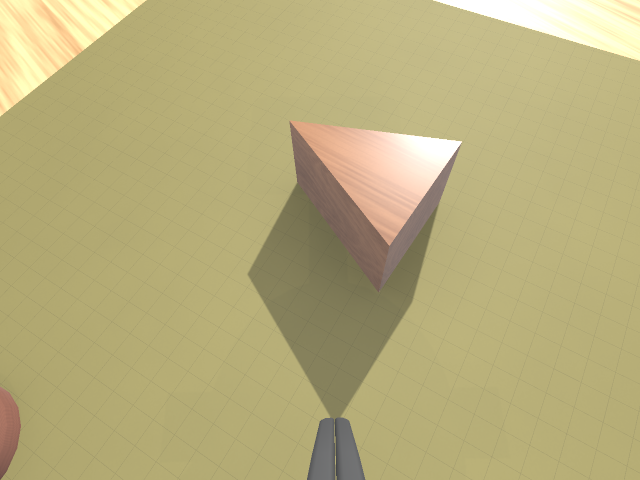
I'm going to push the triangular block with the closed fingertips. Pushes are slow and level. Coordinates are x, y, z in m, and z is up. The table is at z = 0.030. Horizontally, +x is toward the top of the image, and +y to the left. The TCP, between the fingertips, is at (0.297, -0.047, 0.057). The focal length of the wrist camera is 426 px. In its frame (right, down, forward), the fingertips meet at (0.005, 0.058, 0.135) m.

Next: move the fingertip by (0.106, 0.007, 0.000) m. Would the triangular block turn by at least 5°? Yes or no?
Yes
